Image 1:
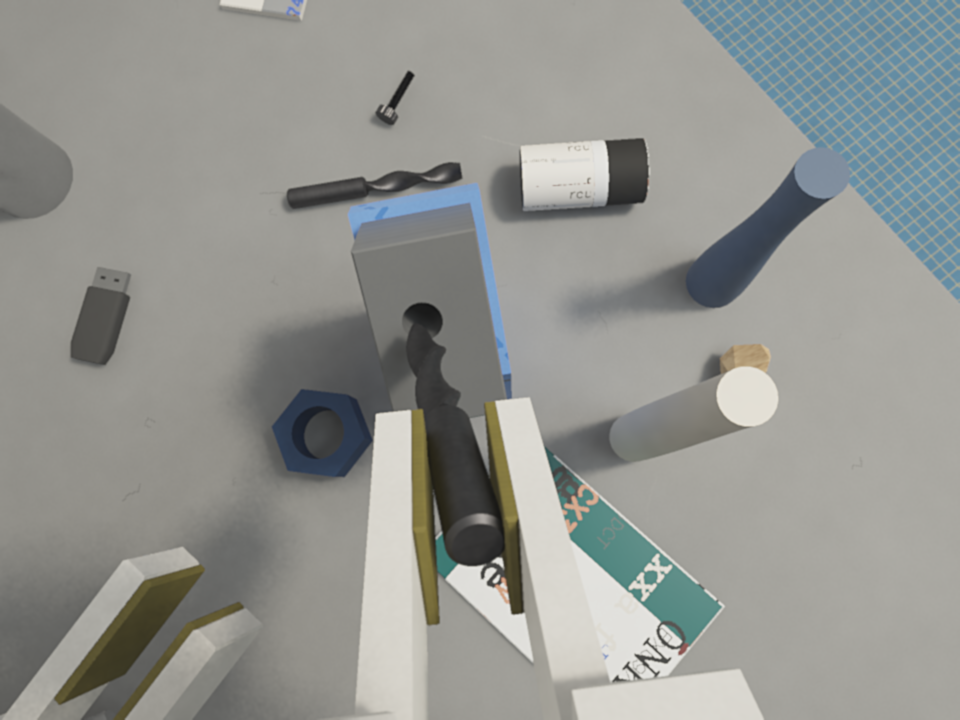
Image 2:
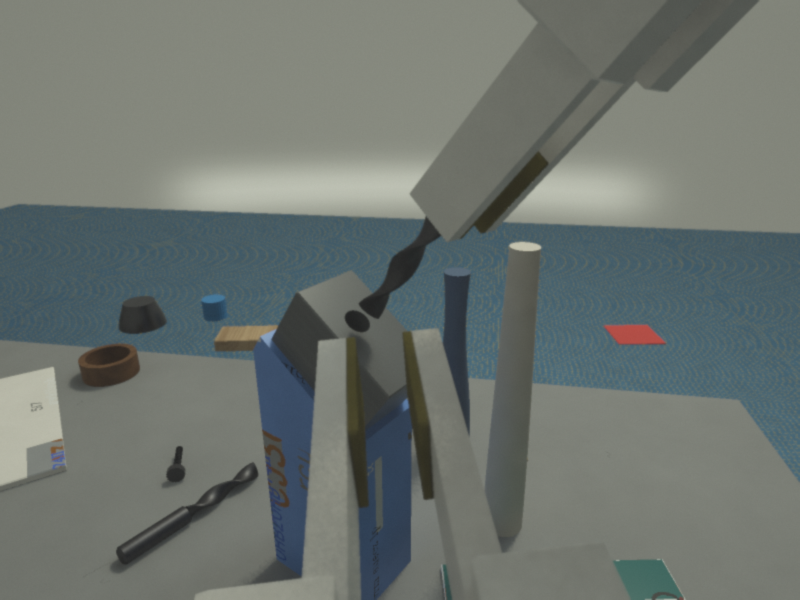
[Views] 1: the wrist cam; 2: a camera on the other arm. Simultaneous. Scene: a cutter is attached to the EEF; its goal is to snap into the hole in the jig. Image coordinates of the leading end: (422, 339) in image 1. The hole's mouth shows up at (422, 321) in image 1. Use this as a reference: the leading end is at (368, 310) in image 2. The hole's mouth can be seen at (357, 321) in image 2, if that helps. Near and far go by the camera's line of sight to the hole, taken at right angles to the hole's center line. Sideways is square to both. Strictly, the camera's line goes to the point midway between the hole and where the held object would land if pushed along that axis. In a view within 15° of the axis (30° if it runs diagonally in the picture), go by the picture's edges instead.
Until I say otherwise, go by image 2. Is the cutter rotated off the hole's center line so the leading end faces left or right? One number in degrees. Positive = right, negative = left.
-2

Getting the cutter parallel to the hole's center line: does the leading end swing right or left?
right

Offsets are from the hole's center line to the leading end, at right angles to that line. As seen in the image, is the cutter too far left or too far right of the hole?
Too far right

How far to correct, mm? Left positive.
1 mm

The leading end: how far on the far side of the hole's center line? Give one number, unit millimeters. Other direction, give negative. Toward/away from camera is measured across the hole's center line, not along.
-1

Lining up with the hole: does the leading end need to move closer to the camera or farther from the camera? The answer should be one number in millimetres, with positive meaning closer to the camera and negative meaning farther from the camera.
-1

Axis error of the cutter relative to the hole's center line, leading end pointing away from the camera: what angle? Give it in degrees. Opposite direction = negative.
-6

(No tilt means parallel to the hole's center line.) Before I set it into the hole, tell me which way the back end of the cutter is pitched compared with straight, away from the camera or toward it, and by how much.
Away from the camera by 6°
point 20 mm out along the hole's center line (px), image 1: (421, 355)
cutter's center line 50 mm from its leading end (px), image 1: (452, 449)
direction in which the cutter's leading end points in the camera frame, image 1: [-0.17, -0.40, 0.90]
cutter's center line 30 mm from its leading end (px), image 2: (416, 248)
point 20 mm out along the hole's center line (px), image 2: (382, 284)
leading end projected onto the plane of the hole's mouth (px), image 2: (359, 324)
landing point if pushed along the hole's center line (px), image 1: (423, 326)

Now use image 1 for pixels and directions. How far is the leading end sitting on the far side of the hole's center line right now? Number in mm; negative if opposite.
1
